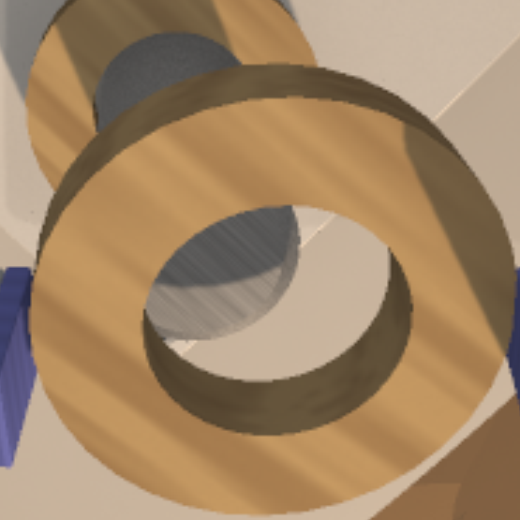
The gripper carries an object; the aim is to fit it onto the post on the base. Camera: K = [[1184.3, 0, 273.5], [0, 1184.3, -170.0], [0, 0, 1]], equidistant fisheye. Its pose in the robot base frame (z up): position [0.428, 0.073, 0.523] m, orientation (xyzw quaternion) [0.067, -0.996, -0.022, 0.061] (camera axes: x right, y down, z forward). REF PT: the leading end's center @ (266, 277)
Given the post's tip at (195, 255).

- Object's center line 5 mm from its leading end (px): (272, 301)
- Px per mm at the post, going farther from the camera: 8.8
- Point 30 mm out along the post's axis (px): (217, 401)

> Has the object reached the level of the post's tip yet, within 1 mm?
No
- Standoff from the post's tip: 9.2 mm
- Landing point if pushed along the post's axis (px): (256, 240)

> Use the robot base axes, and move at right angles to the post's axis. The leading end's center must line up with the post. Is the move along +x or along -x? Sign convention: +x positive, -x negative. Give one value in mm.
6.0

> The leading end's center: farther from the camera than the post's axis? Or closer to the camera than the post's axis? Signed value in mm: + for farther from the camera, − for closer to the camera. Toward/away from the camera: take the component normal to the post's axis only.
-0.4

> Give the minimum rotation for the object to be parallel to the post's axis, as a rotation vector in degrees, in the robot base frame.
[3, 1, 0]

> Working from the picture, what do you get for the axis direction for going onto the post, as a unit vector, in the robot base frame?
[0.00, 0.00, -1.00]

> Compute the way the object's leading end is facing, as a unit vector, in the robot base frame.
[0.01, -0.05, -1.00]

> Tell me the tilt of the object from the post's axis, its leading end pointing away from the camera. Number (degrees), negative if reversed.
-3.2

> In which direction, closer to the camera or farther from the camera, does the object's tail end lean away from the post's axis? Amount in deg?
3.2° farther
